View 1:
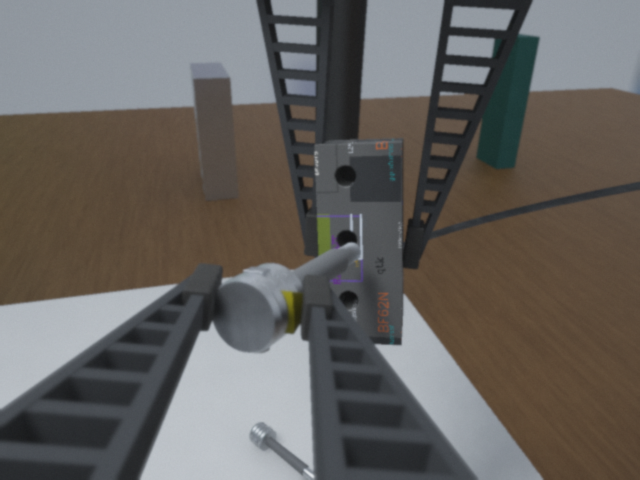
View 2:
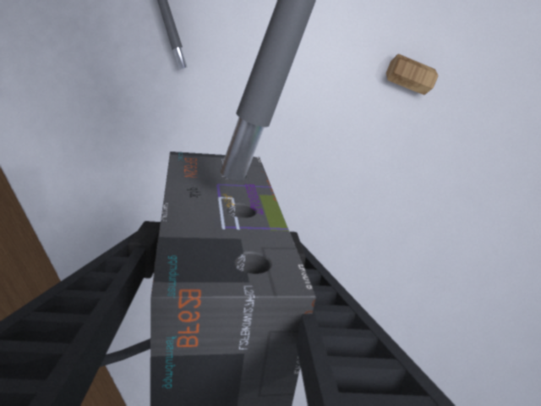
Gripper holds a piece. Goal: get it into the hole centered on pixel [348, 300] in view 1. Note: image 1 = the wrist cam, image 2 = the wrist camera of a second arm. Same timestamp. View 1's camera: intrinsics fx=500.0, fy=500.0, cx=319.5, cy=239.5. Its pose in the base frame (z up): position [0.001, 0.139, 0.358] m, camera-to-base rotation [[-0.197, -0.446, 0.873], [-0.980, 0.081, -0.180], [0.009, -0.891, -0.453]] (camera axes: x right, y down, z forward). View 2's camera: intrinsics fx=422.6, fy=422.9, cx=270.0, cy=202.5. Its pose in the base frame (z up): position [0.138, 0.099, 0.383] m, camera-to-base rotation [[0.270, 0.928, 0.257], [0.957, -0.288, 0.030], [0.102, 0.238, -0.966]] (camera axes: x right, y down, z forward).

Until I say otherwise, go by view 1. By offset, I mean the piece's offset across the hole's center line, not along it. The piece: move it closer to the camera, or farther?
Farther
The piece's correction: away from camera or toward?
Away from the camera.
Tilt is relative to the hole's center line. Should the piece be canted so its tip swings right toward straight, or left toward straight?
Left
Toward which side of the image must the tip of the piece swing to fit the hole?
Left
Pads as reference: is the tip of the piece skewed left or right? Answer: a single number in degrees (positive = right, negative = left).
26
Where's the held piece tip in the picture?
[352, 251]
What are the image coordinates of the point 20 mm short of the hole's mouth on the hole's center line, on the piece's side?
[341, 320]
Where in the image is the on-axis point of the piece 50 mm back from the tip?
[291, 288]
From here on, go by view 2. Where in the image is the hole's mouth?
[233, 174]
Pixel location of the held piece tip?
[232, 175]
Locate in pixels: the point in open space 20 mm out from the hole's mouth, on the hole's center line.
[239, 114]
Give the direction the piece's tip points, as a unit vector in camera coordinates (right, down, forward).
[-0.36, 0.84, 0.42]
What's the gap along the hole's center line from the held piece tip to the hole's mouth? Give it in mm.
9 mm
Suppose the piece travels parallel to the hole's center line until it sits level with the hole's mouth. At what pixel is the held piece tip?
[229, 206]
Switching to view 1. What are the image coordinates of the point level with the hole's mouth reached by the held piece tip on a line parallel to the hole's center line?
[355, 245]
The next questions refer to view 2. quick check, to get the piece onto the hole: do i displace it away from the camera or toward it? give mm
away from the camera, 23 mm
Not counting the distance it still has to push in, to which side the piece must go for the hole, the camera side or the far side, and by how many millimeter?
To the far side, 23 mm.
